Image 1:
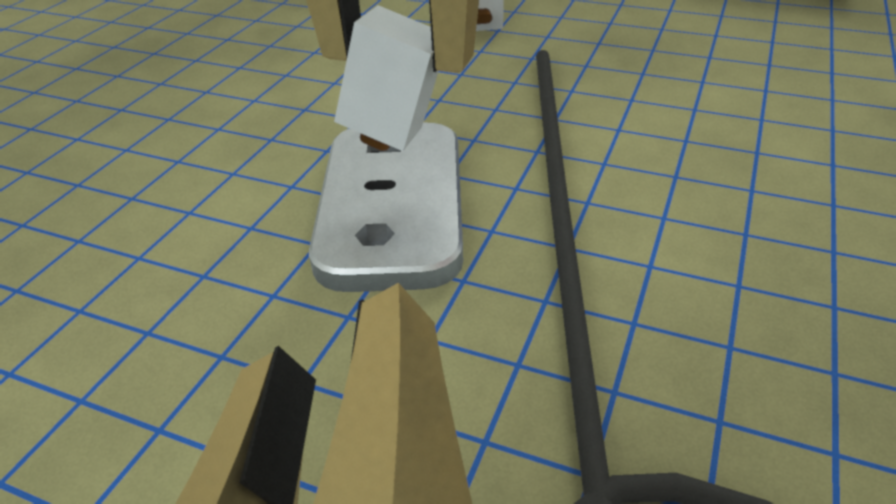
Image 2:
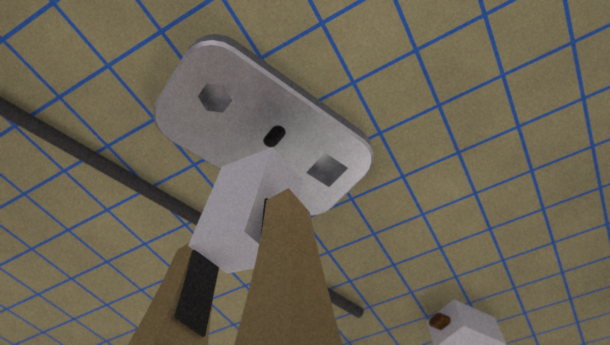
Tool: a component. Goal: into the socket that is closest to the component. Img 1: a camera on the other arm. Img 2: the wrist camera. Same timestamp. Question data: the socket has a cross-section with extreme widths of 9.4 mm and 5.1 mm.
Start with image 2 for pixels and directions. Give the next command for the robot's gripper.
Swing the component's rear end 8.9° right and 15.8° to the near side, pivoting on its tip. Twist it 18.7° counterclockwise, as seen from its rear end. Shift the component 0.15 cm right and 0.08 cm to the far side. Then slide it straight in.

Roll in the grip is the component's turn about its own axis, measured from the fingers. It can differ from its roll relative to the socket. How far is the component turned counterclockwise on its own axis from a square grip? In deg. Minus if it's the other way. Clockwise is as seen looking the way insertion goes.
+0.9

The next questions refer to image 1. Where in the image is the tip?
[374, 143]

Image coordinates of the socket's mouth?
[380, 185]

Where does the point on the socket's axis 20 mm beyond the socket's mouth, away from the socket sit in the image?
[372, 124]

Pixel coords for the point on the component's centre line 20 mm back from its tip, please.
[390, 79]

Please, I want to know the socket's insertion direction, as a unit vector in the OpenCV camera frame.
[0.04, 0.76, 0.65]

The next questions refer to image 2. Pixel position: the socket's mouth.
[274, 136]

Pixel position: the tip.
[267, 158]

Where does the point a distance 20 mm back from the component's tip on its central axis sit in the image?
[249, 210]

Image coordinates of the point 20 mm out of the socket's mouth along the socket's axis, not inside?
[270, 170]

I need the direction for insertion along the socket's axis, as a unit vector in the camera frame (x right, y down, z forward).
[-0.01, -0.58, 0.82]

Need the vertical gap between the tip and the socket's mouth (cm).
1.51

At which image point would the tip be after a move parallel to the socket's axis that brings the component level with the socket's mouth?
[270, 134]

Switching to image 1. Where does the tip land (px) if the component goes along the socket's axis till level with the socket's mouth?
[379, 188]
